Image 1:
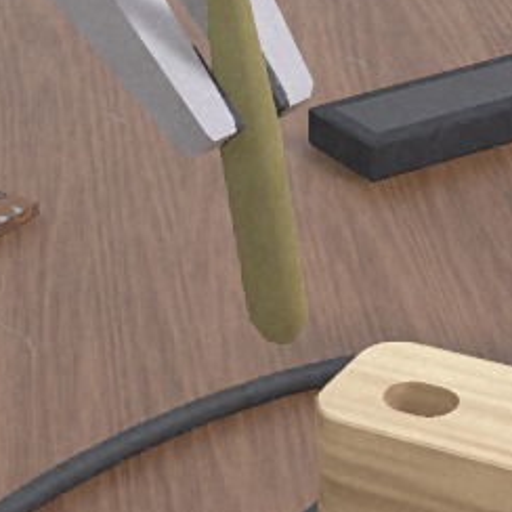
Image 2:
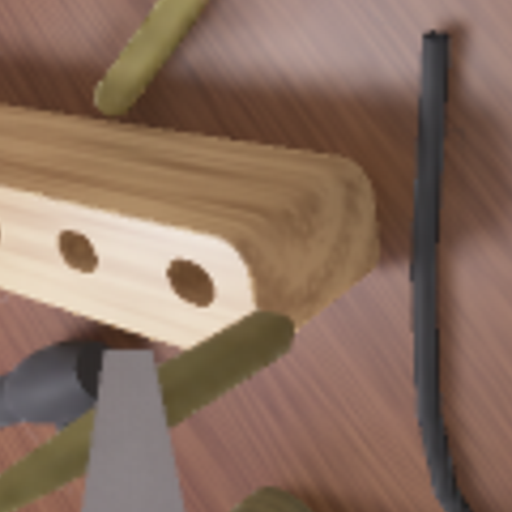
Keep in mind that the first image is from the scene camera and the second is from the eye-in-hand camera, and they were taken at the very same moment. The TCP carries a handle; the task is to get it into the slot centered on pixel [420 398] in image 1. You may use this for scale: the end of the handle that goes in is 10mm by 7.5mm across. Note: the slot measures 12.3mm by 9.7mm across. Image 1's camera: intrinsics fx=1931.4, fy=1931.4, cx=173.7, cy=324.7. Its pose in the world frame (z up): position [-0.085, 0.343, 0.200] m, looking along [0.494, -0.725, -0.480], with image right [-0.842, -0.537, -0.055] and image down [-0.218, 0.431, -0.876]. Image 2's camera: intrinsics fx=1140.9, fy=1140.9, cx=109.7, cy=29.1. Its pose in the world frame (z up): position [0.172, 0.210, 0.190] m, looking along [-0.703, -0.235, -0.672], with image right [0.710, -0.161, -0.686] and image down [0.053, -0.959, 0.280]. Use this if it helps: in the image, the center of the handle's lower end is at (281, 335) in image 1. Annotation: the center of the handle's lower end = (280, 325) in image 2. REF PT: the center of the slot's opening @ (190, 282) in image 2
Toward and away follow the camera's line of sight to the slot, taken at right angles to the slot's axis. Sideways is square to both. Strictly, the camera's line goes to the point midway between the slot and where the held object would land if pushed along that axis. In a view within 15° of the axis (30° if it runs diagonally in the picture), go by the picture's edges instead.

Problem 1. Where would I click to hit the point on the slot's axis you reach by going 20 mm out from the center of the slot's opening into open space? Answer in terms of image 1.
(421, 286)
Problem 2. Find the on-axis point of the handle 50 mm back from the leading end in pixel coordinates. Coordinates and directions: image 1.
(236, 59)
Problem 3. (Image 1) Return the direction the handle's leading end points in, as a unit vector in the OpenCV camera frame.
[0.16, 0.82, 0.55]
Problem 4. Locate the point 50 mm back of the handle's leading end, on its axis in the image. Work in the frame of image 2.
(88, 443)
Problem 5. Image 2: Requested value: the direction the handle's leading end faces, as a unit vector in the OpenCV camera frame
[0.67, -0.15, 0.73]
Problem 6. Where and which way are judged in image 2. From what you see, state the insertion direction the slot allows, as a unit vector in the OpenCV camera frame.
[0.69, -0.28, 0.67]
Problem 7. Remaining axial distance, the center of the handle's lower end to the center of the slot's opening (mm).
5.0 mm
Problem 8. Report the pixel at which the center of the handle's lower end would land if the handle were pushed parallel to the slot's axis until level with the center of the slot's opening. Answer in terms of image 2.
(296, 313)
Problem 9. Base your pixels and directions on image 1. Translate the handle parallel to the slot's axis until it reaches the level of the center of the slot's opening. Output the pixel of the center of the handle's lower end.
(282, 361)
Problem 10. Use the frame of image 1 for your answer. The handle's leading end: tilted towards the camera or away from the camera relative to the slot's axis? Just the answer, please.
away
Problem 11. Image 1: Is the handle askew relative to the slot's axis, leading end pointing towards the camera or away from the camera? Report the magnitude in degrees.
away, 5°
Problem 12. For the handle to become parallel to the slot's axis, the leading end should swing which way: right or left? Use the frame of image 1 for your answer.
left
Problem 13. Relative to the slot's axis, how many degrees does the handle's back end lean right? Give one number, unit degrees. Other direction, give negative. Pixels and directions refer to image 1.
-6
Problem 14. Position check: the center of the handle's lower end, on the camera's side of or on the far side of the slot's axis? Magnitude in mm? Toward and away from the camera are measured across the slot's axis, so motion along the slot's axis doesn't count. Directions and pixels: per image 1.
far side, 12.1 mm
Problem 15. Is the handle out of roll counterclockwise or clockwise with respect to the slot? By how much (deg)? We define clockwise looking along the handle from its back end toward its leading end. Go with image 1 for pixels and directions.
0°
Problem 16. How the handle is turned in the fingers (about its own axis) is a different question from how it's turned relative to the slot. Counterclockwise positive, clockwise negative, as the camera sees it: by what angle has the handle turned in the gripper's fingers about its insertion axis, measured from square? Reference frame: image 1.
12°
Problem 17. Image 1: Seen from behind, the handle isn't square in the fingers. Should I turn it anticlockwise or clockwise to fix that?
clockwise
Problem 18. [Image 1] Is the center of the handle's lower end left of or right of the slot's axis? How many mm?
left, 22.0 mm
